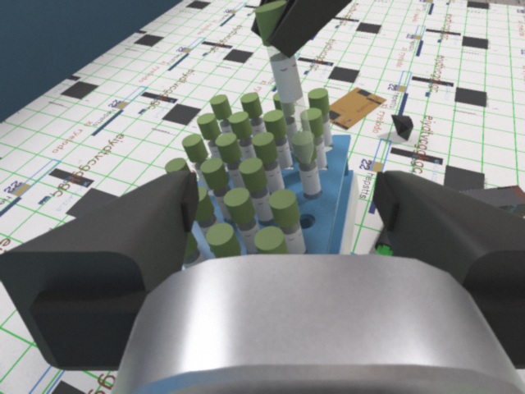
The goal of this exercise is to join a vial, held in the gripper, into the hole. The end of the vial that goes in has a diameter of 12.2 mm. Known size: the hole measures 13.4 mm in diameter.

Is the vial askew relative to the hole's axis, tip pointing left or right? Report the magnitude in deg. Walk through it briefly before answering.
Tip at (306, 164)
50 mm back along its center line: (288, 83)
If it were straight, that would be at (292, 86)
The difference has a component of 3.5 px left
At about 2.04 px/mm, that's 3.5 / 2.04 = 1.7 mm
Its tail end leans asin(1.7 / 50) = 2° that way, so its tip points right
So: Right, 2°
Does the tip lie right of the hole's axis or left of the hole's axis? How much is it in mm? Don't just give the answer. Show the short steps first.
Tip at (306, 164), hole at (305, 221)
Gap along the axis ≈ 45.0 mm
Pushed straight in, it lands at (316, 216)
Its miss has a component of 12.0 px right
Scale that way ≈ 1.52 px/mm
Offset = 12.0 / 1.52 = 7.9 mm
So: Right, 7.9 mm
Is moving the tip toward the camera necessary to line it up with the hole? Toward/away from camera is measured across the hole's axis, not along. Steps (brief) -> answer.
Tip at (306, 164), hole at (305, 221)
Gap along the axis ≈ 45.0 mm
Pushed straight in, it lands at (316, 216)
Its miss has a component of 2.3 px away from the camera
Scale that way ≈ 1.12 px/mm
Offset = 2.3 / 1.12 = 2.1 mm
So: Yes
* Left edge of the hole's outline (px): (295, 223)
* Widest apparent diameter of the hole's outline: 20 px
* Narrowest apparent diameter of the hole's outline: 15 px
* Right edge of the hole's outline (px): (315, 219)
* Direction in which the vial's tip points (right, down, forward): [0.26, 0.76, 0.60]
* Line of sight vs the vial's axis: 56°
